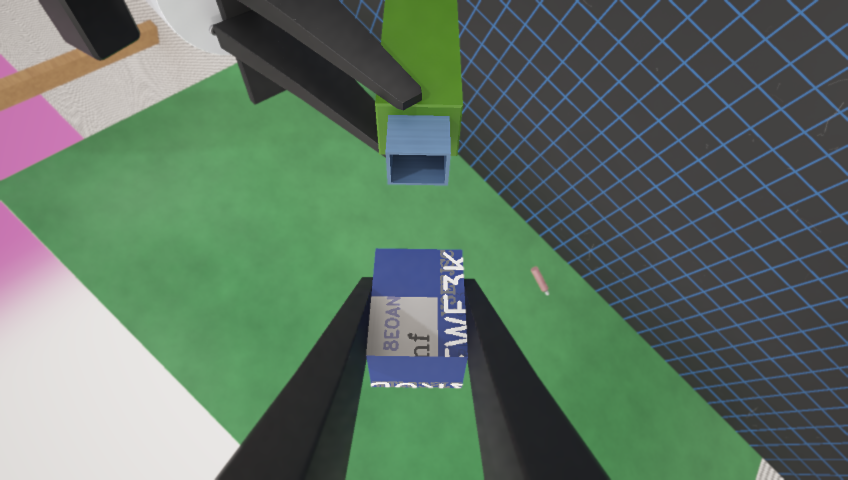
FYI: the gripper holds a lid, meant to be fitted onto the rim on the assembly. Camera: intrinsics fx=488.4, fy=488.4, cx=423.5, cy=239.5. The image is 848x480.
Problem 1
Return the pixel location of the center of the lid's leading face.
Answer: (418, 268)
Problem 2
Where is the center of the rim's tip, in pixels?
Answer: (418, 169)
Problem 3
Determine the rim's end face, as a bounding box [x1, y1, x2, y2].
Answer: [385, 152, 450, 185]
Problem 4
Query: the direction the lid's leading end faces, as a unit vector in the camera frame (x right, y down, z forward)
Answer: [0.01, -0.78, 0.62]
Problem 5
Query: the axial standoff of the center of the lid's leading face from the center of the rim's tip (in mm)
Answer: 31.4 mm
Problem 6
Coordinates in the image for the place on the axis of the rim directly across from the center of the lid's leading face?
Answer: (416, 254)
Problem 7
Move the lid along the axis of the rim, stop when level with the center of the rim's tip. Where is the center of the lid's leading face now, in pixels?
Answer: (419, 185)
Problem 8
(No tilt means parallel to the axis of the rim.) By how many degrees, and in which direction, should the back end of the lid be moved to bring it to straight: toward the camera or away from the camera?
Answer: 4.1°, away from the camera
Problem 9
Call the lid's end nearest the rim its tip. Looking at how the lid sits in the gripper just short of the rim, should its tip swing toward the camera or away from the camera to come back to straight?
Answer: Its tip should swing 4.1° toward the camera.
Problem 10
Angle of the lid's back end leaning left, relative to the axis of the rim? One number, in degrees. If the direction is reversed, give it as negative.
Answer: 0.0
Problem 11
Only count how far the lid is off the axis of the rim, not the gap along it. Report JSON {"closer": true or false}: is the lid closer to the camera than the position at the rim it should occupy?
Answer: {"closer": false}
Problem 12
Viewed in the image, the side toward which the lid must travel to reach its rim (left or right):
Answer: Left
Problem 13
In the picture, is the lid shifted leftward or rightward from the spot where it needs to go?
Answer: It's shifted rightward.
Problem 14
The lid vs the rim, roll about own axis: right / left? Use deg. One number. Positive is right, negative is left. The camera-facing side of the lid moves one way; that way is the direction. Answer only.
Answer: 0.0
